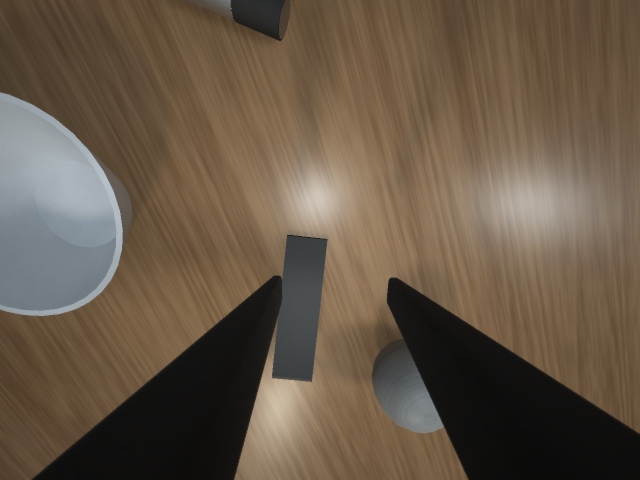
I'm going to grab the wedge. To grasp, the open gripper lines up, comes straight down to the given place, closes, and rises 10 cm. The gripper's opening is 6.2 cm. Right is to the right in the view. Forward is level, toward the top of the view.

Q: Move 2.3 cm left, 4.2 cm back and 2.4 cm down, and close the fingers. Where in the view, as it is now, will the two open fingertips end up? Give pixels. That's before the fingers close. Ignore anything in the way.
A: (256, 327) and (342, 329)

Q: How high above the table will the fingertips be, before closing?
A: 2.4 cm

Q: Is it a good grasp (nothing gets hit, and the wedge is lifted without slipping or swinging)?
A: No.

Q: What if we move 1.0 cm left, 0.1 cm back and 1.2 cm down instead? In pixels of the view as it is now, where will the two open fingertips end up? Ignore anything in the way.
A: (269, 281) and (366, 283)

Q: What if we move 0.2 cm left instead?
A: (279, 288) and (384, 290)
